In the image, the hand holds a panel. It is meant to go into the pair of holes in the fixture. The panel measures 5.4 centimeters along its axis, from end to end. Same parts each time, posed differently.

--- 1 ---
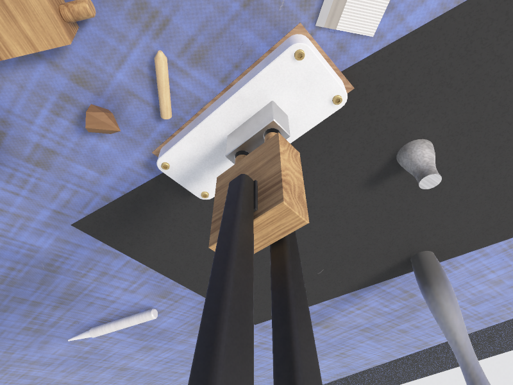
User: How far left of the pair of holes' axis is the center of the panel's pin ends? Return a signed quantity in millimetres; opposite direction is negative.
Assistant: 0
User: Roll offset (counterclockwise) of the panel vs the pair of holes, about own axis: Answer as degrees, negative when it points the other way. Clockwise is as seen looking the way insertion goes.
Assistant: 0
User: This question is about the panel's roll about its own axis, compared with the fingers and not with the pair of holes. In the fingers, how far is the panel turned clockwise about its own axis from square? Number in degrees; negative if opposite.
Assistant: 0
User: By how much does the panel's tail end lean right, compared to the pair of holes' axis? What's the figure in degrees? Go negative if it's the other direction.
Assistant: 0
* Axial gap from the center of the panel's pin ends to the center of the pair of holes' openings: 2 mm

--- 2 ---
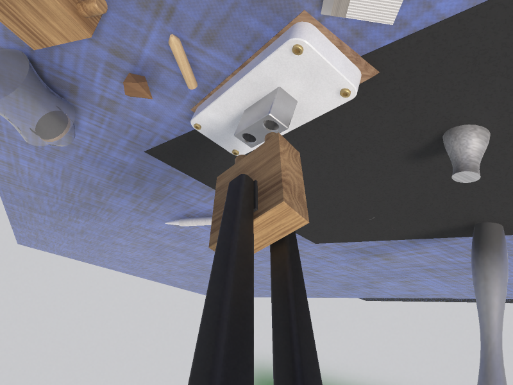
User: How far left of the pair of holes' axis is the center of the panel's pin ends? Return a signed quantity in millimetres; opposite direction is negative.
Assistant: -2
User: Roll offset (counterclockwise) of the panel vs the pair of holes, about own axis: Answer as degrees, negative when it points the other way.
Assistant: -8
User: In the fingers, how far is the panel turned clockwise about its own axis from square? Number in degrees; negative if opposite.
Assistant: 0
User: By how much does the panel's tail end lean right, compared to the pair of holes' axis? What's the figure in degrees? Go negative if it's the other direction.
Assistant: +12
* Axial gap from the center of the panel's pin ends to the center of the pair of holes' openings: 12 mm

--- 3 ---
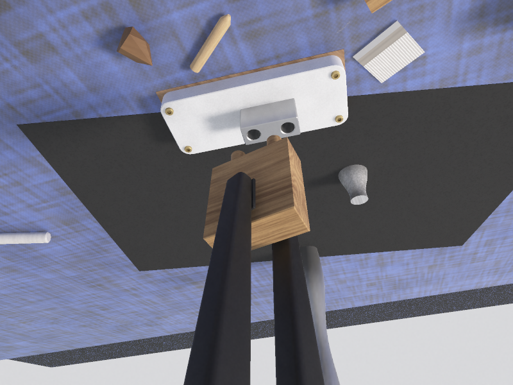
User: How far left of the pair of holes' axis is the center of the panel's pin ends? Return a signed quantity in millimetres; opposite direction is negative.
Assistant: +8
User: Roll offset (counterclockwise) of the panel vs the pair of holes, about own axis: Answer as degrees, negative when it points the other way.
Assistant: +14
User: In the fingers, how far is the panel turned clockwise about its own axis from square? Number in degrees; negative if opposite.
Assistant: +15
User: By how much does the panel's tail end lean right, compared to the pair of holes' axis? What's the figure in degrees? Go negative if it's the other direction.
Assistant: -1
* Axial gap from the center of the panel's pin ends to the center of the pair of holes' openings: 27 mm
